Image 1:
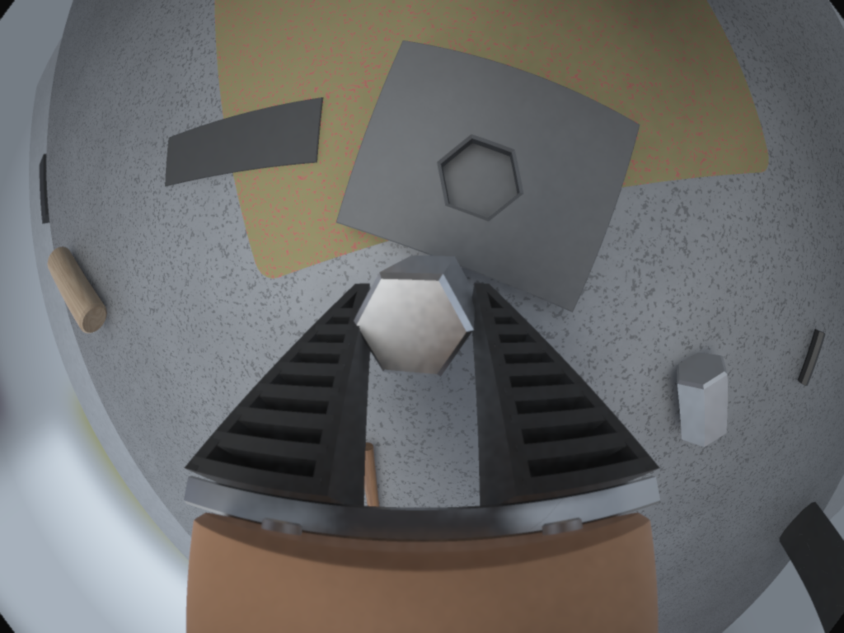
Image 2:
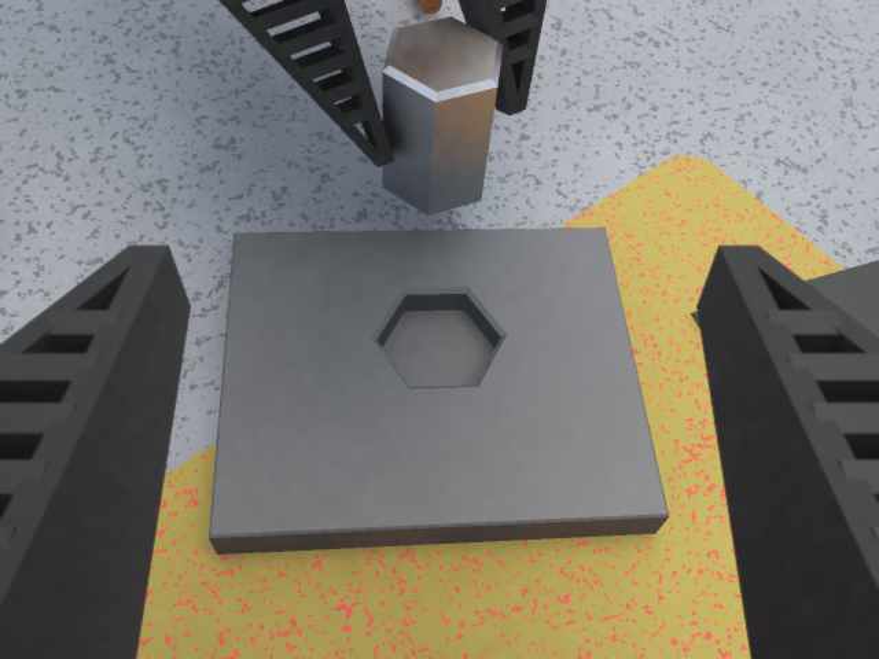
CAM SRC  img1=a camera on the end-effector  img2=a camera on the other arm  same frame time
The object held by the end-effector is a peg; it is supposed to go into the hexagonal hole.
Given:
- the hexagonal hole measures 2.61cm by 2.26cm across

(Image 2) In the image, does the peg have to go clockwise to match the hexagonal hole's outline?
Yes.

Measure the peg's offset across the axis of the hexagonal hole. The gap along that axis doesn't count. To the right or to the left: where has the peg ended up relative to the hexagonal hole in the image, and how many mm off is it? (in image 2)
To the left, 4.0 mm

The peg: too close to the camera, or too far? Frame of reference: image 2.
Too far
